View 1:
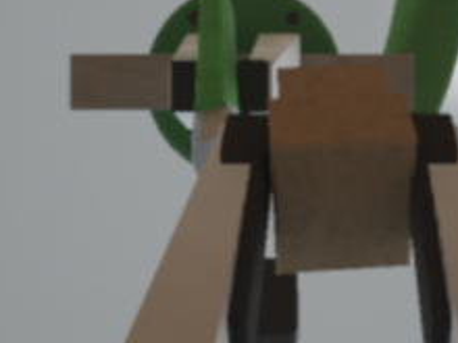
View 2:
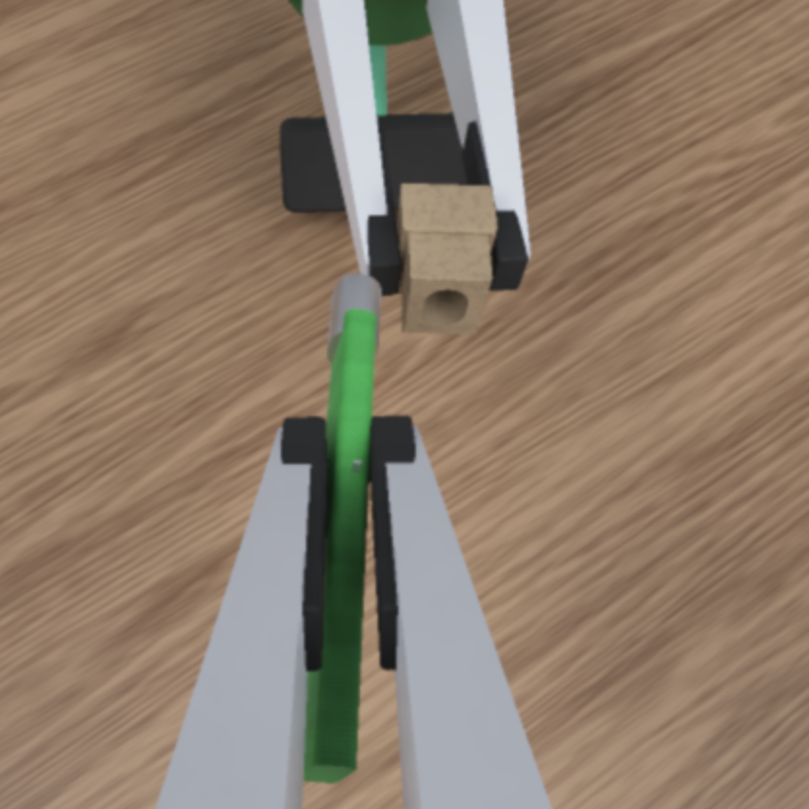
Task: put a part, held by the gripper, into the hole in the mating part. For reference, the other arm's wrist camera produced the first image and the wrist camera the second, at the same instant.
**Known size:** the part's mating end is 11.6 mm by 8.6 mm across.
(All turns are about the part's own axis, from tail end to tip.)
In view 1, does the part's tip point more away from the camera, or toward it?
toward

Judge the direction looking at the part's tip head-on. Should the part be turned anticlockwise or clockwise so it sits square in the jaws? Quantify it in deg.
12° clockwise
